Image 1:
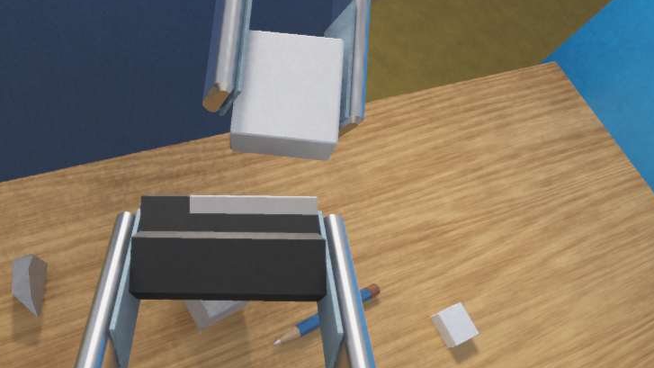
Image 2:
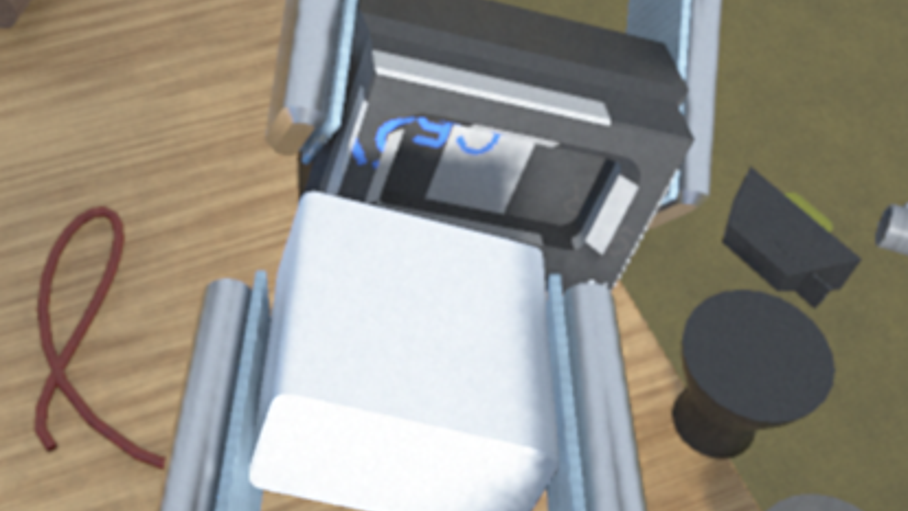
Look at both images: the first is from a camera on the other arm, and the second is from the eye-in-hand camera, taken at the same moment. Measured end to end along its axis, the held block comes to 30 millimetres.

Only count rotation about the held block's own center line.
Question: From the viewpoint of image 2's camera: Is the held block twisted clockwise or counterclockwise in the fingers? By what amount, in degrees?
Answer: 17.3° clockwise
